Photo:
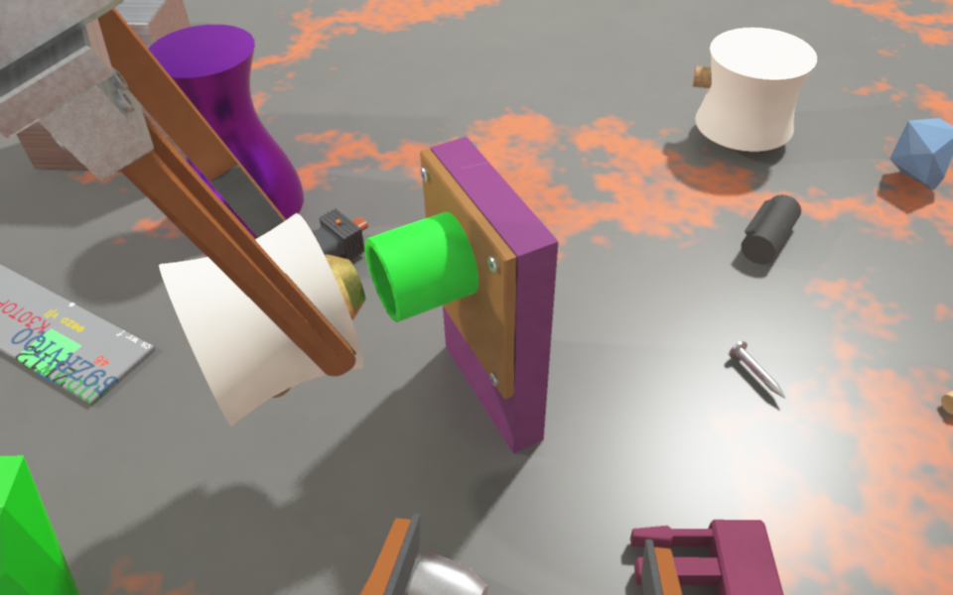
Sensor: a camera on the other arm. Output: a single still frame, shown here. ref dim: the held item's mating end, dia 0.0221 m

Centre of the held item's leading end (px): (356, 280)
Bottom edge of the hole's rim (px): (393, 314)
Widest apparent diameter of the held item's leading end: 44 px
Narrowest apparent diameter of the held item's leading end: 7 px
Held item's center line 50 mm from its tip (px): (200, 344)
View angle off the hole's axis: 79°
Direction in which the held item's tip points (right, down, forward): [0.88, -0.38, 0.29]
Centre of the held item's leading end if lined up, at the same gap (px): (360, 288)
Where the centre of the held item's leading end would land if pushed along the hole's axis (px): (376, 273)

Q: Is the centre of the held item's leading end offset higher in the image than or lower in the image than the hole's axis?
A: Higher

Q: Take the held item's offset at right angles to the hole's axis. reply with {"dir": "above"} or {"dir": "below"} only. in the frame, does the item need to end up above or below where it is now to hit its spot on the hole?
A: {"dir": "below"}

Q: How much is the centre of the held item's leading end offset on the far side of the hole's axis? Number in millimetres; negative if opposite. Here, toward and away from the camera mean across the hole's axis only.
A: +2.2

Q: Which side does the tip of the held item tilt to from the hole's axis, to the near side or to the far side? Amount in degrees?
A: 0°

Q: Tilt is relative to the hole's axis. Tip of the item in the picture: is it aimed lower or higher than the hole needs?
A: higher

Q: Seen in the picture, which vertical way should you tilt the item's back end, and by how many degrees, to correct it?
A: Up, 3°
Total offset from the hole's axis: 3.6 mm
